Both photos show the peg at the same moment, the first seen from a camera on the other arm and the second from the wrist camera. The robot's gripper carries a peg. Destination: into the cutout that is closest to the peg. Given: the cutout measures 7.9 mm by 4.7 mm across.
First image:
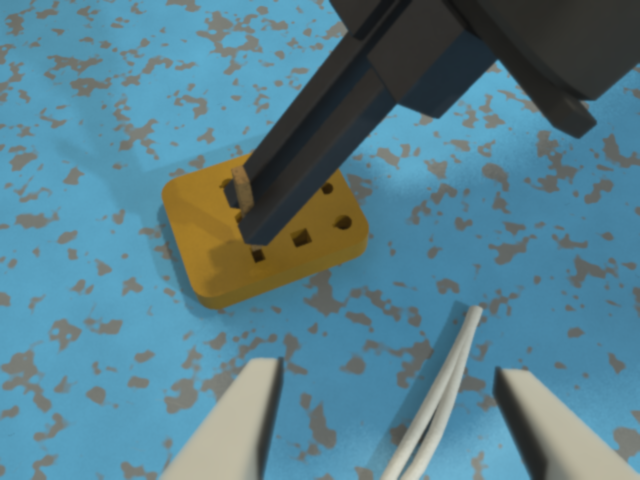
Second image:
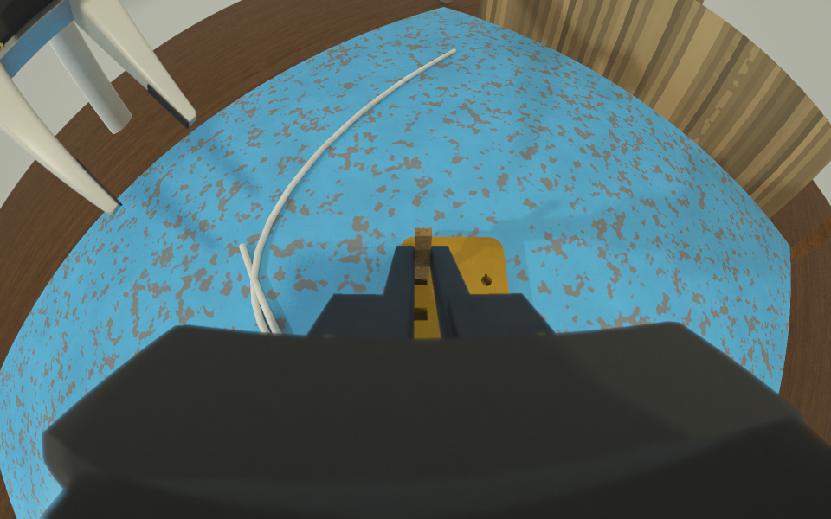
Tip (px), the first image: [254, 242]
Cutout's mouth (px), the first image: [257, 253]
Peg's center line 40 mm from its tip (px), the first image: [242, 185]
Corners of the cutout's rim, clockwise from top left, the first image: [248, 247], [259, 244], [265, 259], [255, 263]
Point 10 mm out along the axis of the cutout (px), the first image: [254, 241]
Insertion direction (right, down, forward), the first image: [0.01, 0.50, 0.86]
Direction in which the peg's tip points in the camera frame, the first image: [0.01, 0.50, 0.87]
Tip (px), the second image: [421, 275]
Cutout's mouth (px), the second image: [420, 281]
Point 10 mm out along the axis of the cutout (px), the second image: [420, 274]
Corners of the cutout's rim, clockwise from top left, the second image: [413, 277], [427, 277], [427, 285], [413, 285]
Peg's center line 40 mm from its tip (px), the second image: [422, 239]
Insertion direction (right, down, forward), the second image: [0.00, 0.44, 0.90]
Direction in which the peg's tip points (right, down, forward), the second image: [0.01, 0.44, 0.90]
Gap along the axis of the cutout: 8 mm
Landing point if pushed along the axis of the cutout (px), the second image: [421, 281]
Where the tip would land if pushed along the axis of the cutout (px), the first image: [256, 252]

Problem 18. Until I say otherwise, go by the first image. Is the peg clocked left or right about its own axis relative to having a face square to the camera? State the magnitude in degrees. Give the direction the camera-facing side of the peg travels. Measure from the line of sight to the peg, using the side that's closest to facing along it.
Right, 9°
